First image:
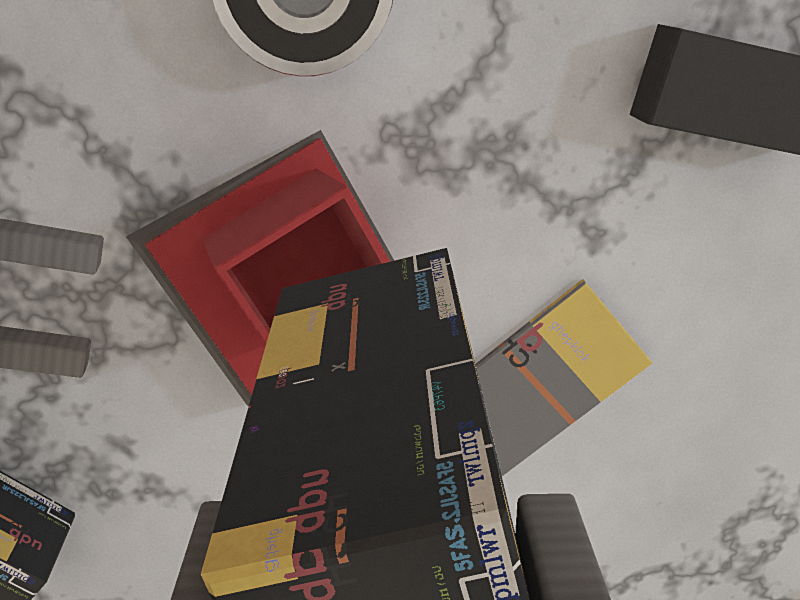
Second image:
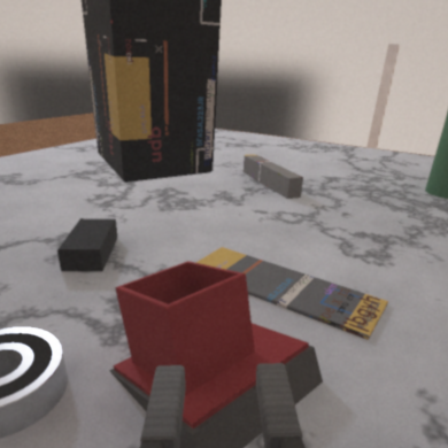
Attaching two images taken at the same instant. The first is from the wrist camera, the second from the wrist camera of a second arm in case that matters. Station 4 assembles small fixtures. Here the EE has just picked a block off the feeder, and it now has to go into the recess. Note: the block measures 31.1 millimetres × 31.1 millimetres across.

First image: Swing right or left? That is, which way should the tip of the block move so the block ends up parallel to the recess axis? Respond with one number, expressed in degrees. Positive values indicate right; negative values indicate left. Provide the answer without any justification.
-17

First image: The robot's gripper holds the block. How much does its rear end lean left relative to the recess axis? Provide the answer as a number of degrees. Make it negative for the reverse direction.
17

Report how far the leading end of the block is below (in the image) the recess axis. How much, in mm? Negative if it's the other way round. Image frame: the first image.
-2

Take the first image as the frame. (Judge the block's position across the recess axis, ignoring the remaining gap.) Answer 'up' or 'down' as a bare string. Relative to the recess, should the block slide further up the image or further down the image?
down

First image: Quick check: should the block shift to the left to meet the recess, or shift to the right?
It should shift to the left.

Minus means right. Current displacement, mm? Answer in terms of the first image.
-3 mm

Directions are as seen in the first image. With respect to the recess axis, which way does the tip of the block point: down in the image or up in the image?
up

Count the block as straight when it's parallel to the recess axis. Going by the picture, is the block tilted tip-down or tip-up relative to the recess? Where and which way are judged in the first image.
tip-up

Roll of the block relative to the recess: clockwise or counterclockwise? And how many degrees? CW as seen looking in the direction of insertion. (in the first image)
13 deg clockwise

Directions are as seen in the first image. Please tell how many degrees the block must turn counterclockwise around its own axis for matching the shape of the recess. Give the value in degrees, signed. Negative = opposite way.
13

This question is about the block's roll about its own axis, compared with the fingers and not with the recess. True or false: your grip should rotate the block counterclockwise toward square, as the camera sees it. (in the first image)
False

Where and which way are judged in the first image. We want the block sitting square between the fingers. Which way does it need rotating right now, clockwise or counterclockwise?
It needs rotating clockwise, by 14°.

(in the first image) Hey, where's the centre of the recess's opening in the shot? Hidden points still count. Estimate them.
(320, 289)

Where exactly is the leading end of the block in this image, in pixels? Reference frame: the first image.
(385, 339)

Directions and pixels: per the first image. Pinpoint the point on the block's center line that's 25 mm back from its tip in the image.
(386, 409)

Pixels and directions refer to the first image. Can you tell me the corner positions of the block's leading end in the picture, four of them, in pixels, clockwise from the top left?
(288, 289), (443, 251), (476, 386), (332, 420)

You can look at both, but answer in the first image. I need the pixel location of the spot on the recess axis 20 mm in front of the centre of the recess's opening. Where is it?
(340, 313)

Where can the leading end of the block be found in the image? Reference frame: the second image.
(153, 163)

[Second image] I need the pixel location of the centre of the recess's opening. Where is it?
(179, 280)

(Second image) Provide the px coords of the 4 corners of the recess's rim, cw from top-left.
(121, 286), (187, 262), (238, 274), (168, 304)

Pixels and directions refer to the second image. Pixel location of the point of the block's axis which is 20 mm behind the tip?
(151, 103)

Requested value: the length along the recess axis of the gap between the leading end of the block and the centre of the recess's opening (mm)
44

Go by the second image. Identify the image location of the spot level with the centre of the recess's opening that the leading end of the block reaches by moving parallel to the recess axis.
(174, 278)

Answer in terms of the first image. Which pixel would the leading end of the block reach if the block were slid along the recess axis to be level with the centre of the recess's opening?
(332, 281)

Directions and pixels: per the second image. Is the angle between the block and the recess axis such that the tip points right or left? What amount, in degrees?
8 deg left

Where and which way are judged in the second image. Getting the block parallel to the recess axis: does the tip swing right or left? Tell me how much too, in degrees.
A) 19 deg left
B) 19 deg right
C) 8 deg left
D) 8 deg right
D
